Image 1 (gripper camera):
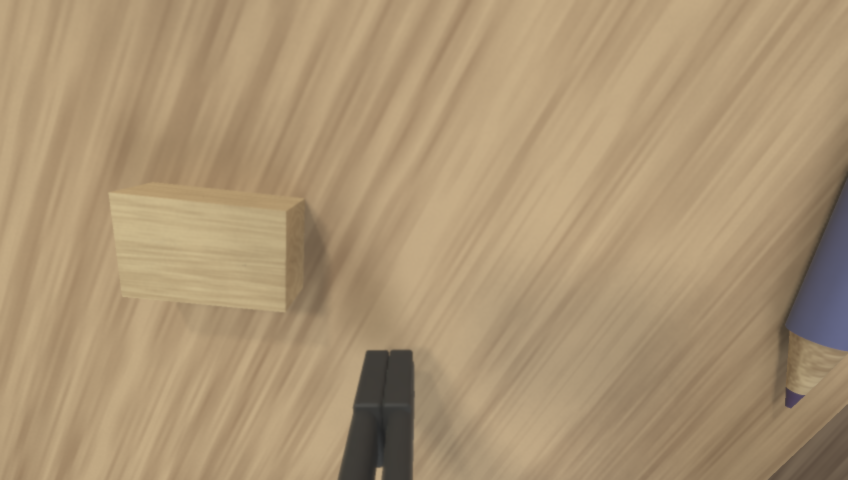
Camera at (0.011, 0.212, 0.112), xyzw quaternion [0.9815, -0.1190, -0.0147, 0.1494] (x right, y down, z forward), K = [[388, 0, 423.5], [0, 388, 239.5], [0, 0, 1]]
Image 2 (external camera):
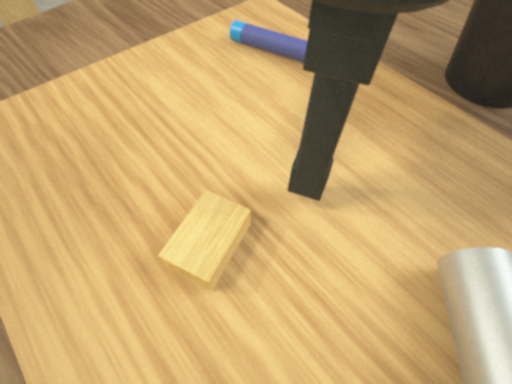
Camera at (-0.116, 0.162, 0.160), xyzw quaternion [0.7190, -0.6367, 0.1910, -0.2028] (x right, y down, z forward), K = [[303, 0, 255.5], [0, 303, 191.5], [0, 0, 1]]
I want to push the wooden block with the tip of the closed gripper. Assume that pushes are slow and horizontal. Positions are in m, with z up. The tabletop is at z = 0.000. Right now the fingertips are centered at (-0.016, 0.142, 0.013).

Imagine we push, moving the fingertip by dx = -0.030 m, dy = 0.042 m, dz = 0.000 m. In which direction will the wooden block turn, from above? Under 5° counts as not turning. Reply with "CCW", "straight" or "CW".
straight

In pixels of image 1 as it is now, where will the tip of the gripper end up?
(245, 272)

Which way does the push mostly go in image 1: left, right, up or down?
left

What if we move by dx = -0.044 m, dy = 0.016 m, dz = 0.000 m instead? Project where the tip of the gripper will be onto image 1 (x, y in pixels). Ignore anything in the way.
(234, 363)
